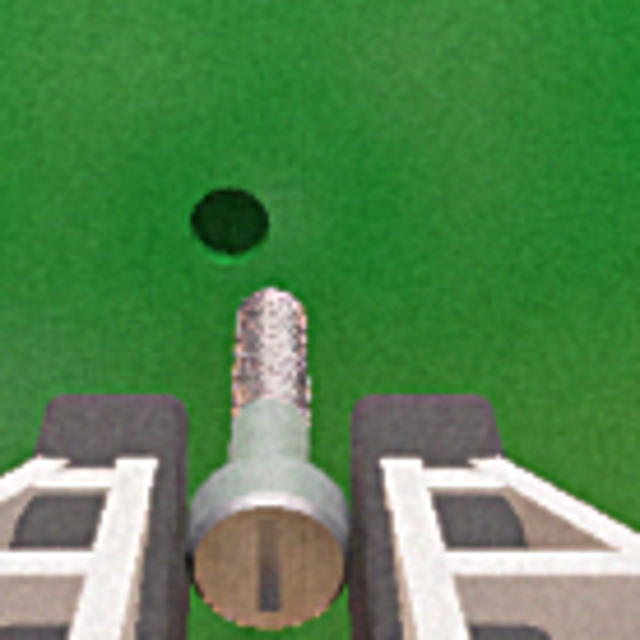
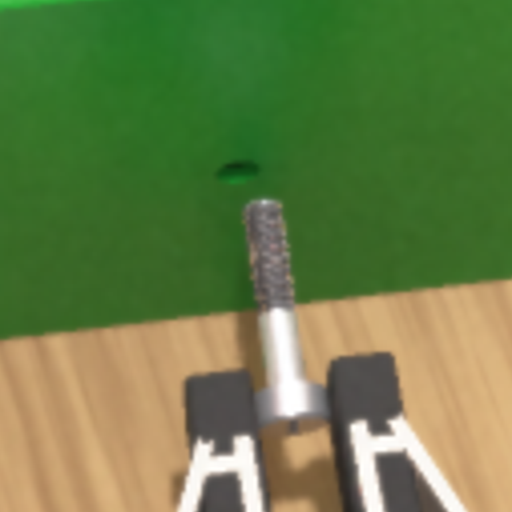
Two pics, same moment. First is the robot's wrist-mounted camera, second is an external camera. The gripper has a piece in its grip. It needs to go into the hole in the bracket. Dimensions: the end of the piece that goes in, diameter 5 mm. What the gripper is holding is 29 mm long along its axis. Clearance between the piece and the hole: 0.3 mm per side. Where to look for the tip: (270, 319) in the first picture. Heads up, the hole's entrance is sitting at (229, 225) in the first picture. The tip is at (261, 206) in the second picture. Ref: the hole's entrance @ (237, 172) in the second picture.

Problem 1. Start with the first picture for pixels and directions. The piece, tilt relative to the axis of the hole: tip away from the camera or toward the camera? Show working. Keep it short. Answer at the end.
If it were straight, the piece would be seen about 21° from end-on
It's seen about 29° from end-on
Its rear end leans 29 - 21 = 8° away from the camera, so its tip points toward the camera
=> toward
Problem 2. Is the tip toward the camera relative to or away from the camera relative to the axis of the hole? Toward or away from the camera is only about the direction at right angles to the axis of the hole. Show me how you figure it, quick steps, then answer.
The first picture: tip at (270, 319), hole at (229, 225)
The second picture: tip at (261, 206), hole at (237, 172)
Let g be the gap along the axis, d the offset away from the first picture's camera, and s the offset to the right in the first picture
s ≈ 3.0 mm
In the first picture it looks 6.3 mm out along the axis: 0.32 g + 0.95 d - 0.03 s = 6.3
In the second picture it looks 4.7 mm out along the axis: 0.89 g + 0.46 d + 0.05 s = 4.7
Solving: g = 2.0 mm, d = 6.1 mm
=> away
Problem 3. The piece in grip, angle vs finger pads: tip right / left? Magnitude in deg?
0 deg
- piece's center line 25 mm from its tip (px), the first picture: (269, 524)
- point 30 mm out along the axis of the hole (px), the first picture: (219, 398)
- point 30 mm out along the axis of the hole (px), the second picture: (272, 390)
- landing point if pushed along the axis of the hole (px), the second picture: (259, 192)
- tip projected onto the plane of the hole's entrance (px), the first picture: (270, 309)
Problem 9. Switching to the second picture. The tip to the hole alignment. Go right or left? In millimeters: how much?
left, 2.3 mm
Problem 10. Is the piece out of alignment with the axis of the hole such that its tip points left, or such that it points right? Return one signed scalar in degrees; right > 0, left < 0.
1
